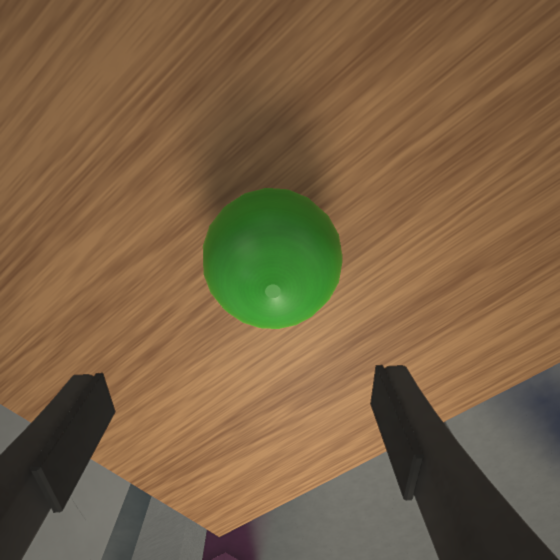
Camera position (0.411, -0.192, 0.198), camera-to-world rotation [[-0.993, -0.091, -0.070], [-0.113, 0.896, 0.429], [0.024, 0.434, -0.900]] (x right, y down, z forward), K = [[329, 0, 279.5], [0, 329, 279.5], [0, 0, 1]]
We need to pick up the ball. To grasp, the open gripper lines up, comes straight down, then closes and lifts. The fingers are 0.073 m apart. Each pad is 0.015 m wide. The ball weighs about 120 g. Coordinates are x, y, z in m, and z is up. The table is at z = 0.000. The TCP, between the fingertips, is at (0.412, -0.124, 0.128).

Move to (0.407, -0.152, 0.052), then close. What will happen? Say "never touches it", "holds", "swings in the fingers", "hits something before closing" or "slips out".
slips out
